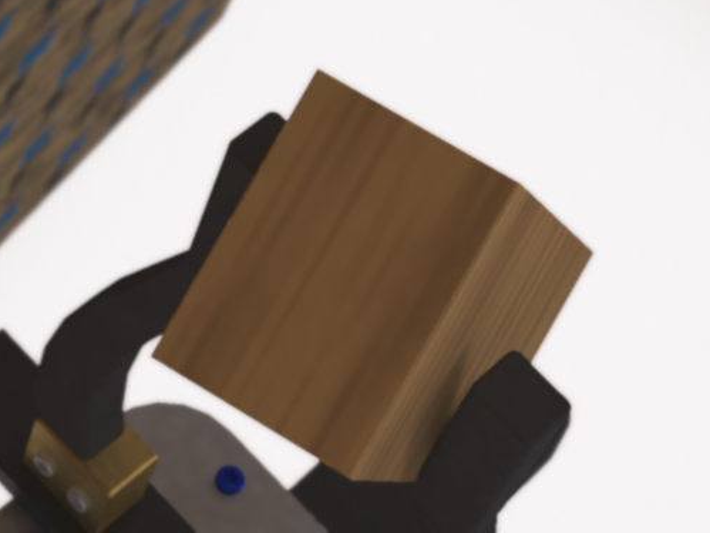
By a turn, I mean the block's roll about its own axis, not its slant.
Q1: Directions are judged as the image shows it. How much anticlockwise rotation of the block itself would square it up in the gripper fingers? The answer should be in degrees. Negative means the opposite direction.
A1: -14
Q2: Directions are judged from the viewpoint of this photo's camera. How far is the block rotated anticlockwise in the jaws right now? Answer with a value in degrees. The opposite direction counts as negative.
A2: 14
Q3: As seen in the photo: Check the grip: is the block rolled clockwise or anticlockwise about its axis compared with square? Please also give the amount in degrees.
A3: 14° anticlockwise
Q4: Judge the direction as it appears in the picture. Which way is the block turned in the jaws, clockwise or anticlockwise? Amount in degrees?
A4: 14° anticlockwise
